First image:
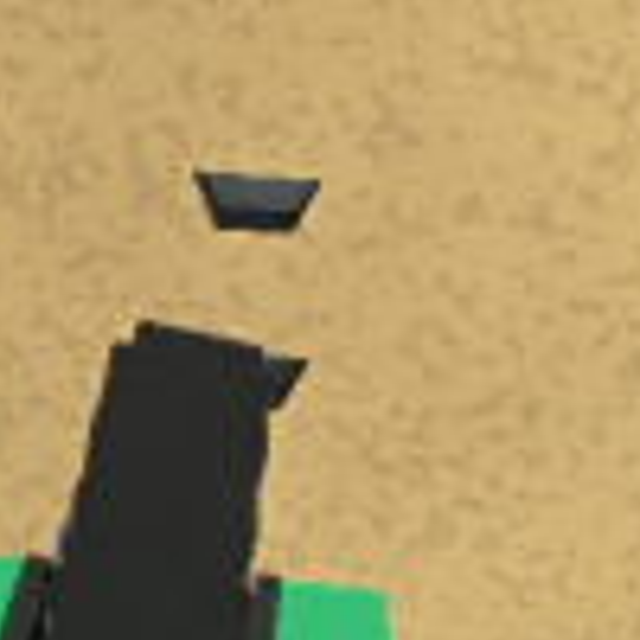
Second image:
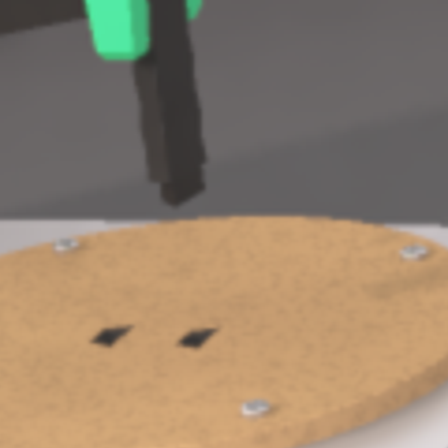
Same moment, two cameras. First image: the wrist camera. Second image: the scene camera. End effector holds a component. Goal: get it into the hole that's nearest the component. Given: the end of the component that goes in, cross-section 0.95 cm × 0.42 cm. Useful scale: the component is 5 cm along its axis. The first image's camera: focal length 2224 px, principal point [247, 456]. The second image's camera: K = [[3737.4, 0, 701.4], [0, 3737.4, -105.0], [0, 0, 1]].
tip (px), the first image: [195, 354]
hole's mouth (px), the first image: [255, 203]
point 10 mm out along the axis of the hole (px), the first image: [245, 255]
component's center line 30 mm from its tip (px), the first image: [152, 579]
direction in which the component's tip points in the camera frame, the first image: [0.07, -0.52, 0.85]
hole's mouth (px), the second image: [196, 337]
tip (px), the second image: [181, 198]
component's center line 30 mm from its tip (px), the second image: [160, 39]
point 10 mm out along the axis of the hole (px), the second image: [190, 285]
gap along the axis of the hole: 26 mm
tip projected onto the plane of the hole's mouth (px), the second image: [197, 332]
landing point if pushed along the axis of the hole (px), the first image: [226, 211]
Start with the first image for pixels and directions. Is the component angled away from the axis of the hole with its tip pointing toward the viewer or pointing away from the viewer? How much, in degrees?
0 degrees
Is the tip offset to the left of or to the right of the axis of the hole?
left
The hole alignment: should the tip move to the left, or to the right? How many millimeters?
right, 2 mm
